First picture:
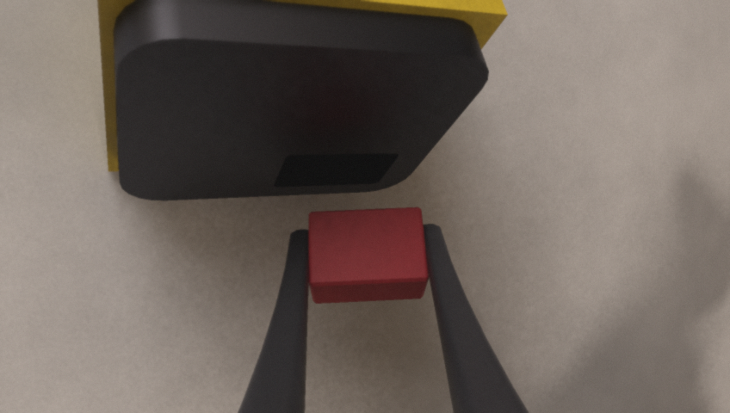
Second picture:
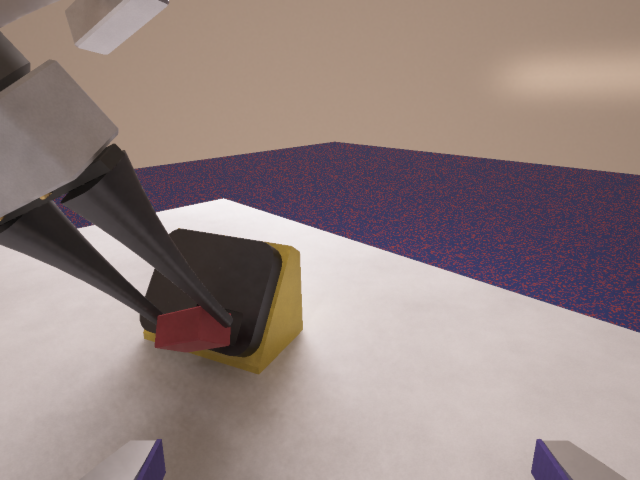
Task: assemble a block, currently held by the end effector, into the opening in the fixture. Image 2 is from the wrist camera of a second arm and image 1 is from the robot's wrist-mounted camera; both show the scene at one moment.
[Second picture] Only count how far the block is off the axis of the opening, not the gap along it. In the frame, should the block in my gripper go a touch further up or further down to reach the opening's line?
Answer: up

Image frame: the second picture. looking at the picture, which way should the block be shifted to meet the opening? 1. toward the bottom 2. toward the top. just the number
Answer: 2

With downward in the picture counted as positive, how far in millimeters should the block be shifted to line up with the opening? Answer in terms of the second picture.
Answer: -6.4 mm

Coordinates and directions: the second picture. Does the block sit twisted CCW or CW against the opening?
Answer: It sits twisted 19° CCW.

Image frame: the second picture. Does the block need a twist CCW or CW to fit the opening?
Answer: It needs a 19° twist CW.

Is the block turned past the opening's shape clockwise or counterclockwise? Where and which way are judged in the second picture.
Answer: counterclockwise

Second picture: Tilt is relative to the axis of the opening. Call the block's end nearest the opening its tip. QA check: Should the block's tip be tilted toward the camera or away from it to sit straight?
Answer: The tip should be tilted 10° away from the camera.

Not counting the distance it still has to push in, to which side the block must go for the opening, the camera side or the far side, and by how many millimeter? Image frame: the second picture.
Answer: To the far side, 7.8 mm.
